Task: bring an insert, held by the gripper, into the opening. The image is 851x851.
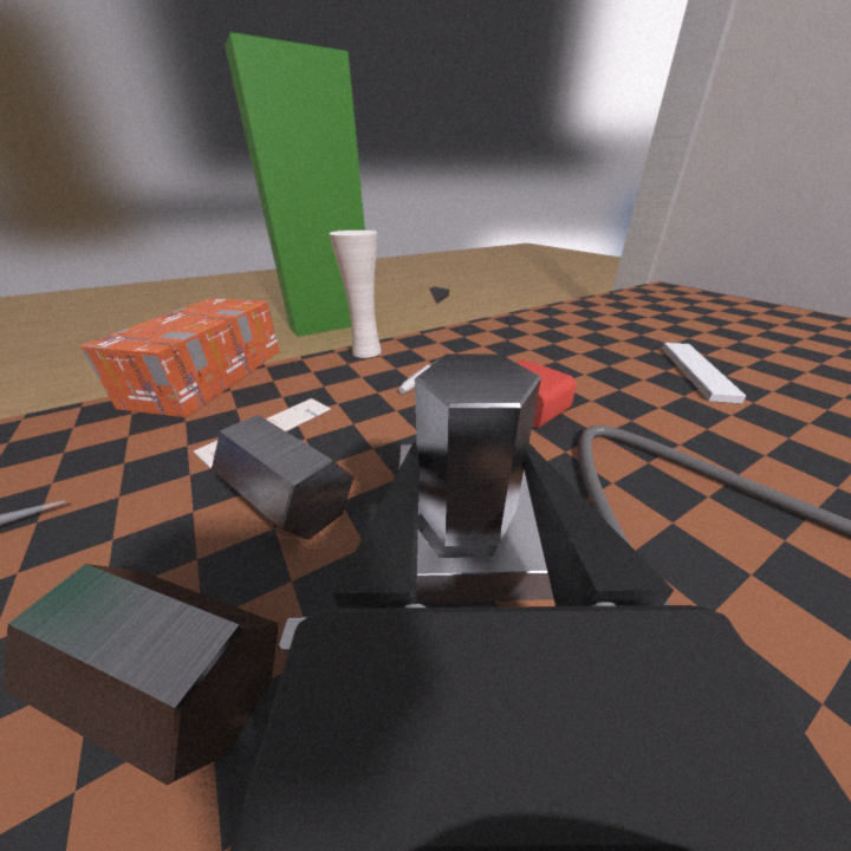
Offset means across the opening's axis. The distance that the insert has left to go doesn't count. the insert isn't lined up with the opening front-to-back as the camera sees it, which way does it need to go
forward, toward the camera

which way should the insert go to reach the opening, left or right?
left

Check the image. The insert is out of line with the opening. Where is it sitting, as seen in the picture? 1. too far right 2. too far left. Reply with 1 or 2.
1

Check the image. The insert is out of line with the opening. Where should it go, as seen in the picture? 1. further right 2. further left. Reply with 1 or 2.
2
